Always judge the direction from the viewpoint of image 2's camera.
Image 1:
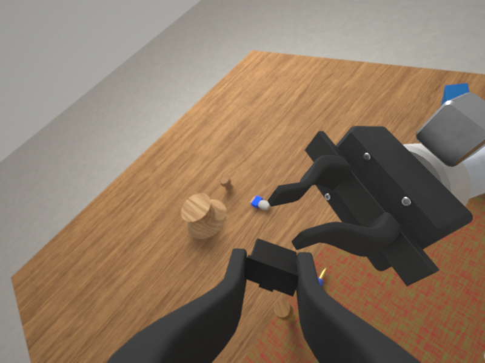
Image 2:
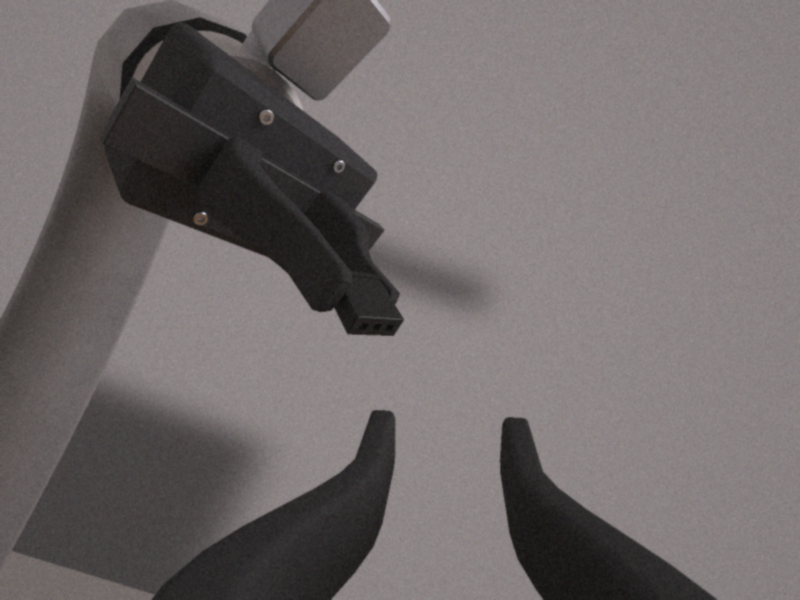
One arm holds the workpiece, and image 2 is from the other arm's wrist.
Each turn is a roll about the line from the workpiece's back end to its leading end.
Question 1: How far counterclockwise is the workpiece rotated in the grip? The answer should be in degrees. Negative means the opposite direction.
16
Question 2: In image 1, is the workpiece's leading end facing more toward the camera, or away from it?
Away
